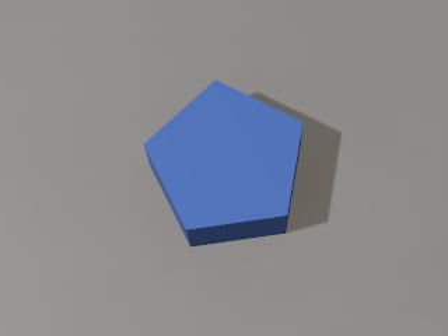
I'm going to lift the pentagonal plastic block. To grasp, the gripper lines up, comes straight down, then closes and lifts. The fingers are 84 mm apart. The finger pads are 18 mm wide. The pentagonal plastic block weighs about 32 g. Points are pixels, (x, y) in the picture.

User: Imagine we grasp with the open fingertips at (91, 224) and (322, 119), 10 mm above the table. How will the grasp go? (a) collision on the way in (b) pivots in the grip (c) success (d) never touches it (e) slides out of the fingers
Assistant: c
